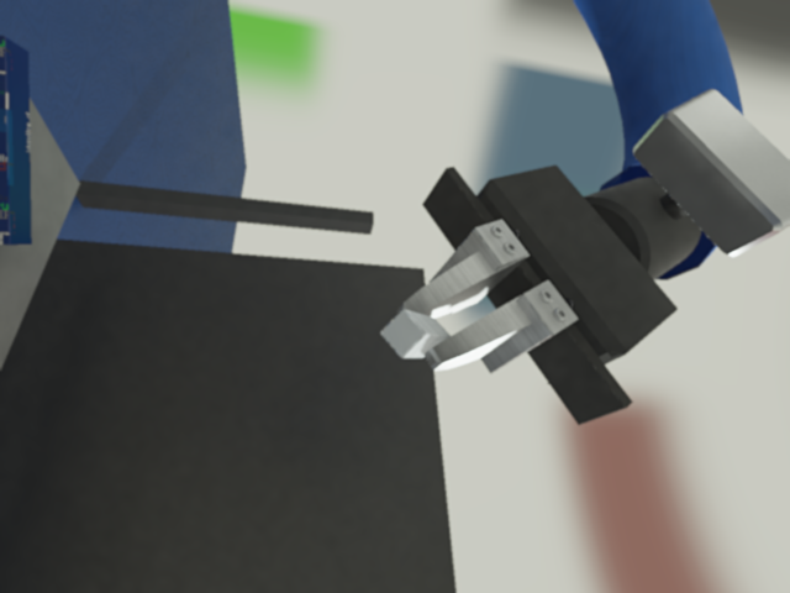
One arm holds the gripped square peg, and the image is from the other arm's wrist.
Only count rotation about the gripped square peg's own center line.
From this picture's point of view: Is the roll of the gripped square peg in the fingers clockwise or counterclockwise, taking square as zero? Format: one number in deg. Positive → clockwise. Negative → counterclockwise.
-10

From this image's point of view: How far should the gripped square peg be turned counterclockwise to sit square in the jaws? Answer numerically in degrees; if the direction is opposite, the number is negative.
-10

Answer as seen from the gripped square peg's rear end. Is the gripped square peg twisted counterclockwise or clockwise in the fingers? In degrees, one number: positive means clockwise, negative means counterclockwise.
10
